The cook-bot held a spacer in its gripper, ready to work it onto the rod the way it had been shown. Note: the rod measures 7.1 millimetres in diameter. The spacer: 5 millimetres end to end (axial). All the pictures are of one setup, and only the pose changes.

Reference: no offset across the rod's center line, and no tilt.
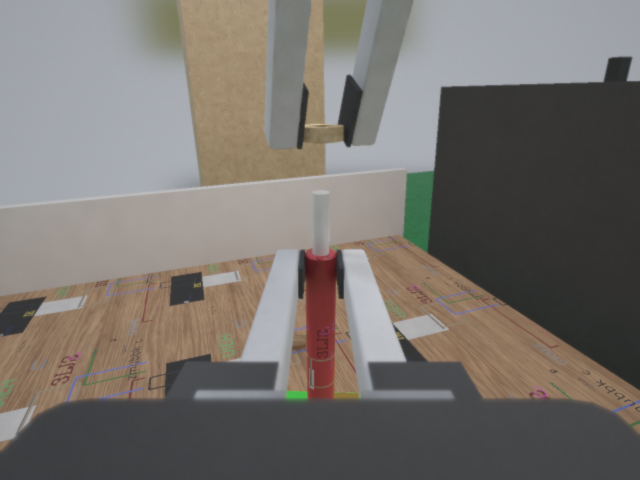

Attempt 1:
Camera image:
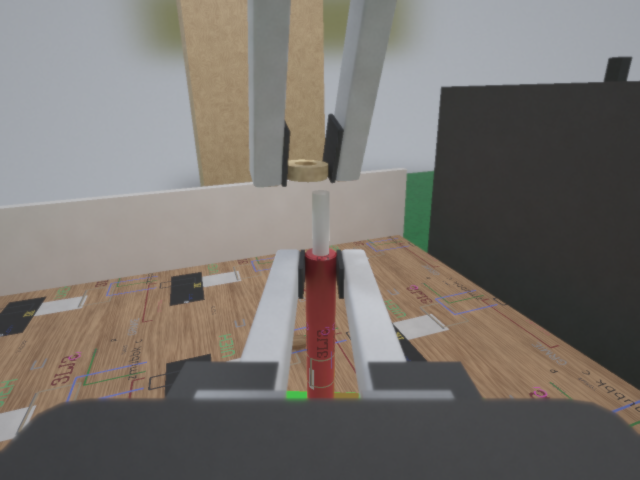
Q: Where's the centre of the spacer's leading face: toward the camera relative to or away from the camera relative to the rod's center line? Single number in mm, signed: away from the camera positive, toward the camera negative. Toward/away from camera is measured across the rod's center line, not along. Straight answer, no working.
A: -2.7
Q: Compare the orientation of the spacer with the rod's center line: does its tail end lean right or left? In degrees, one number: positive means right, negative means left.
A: +2
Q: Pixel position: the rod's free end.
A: (320, 192)

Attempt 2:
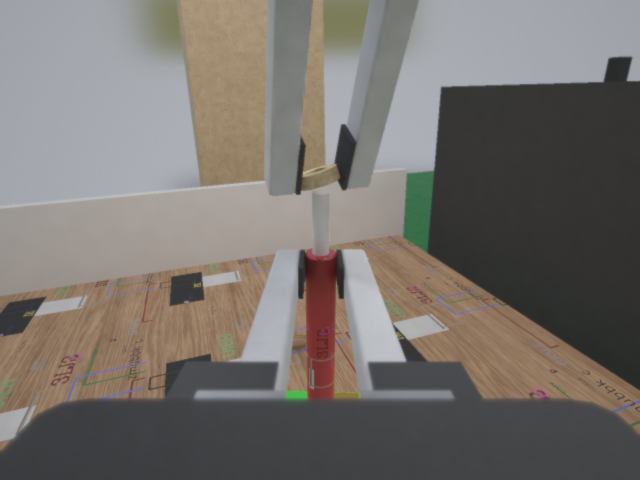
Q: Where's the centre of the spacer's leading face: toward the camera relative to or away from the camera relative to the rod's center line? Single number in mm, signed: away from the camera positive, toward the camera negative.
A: +1.6
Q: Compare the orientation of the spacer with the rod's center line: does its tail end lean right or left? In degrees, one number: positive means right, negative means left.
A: -17
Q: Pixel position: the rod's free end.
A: (320, 192)

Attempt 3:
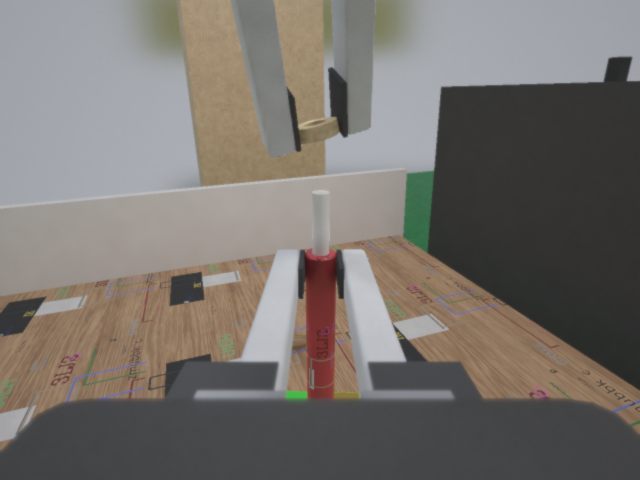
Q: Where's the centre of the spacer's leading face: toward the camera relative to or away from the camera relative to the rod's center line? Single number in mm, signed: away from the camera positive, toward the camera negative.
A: +3.3
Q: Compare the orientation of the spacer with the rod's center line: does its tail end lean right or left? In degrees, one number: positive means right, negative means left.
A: -13
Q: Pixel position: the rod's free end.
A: (320, 192)

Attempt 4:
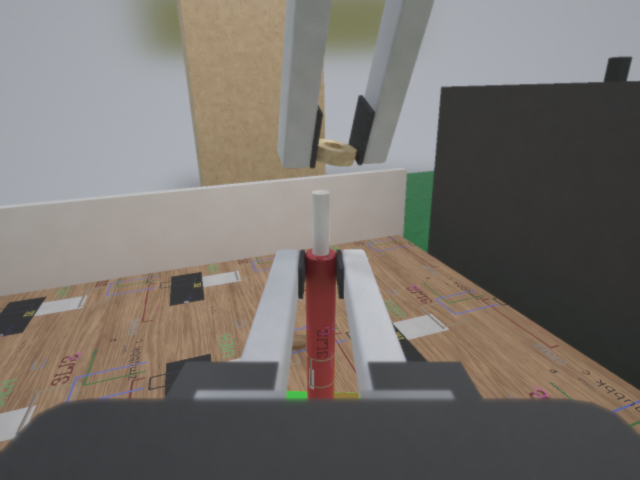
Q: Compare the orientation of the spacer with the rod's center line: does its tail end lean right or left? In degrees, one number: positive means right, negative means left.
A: +11
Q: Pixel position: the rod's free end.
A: (320, 192)

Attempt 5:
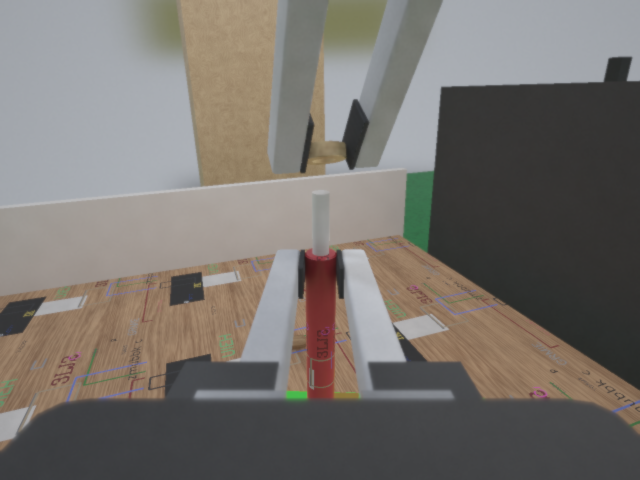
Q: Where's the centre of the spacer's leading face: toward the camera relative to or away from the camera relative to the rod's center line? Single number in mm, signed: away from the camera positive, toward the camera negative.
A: -3.3
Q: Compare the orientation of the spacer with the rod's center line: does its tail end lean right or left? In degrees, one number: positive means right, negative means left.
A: -5
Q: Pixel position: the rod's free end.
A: (320, 192)

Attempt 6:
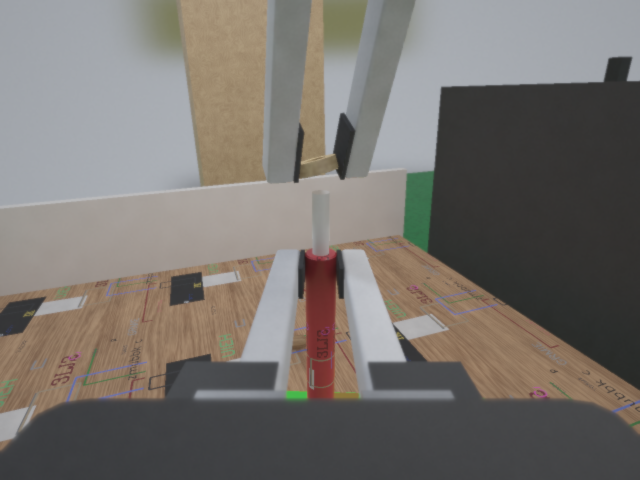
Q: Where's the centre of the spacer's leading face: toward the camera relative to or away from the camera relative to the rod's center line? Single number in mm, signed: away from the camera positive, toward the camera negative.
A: +3.4
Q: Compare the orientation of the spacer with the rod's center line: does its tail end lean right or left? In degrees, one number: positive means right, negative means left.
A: -15
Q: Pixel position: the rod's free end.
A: (320, 192)

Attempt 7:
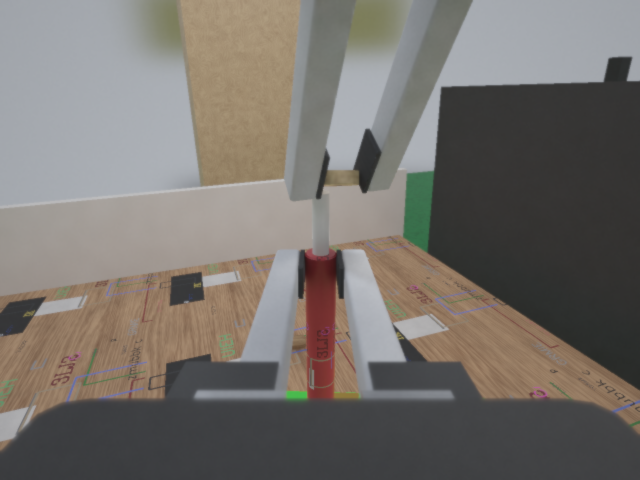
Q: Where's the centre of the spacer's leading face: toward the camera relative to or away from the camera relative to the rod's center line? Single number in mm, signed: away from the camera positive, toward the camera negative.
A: +0.5
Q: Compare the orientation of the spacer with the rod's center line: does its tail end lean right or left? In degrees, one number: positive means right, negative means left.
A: -1
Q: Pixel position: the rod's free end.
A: (320, 192)
